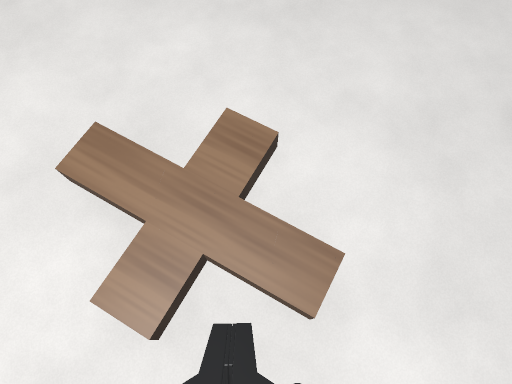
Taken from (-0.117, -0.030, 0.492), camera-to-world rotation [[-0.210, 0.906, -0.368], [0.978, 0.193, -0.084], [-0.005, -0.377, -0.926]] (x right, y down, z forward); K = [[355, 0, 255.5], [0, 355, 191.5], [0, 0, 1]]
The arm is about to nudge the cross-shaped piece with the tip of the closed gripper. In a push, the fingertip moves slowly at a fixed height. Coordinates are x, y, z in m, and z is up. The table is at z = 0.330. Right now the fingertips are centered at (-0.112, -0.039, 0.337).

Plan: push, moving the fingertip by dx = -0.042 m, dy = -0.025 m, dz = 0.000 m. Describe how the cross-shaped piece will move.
It slides along with almost no turn.

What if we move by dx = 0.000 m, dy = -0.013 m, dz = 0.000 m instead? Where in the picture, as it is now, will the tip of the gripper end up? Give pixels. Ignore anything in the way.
(201, 338)

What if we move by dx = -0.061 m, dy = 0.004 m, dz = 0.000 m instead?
(271, 206)
